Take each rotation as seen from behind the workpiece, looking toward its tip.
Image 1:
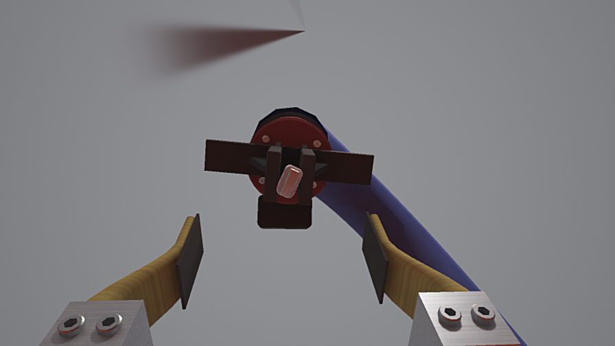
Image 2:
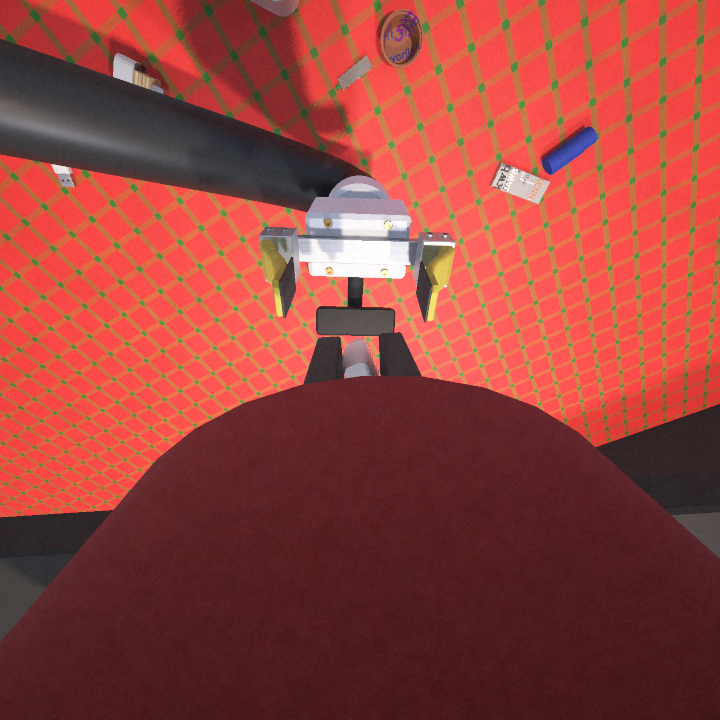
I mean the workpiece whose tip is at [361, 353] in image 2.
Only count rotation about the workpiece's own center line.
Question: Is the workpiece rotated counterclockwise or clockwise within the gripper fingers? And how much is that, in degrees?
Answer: Counterclockwise, 19 degrees
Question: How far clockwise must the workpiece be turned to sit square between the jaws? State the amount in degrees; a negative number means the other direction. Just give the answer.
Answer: 19
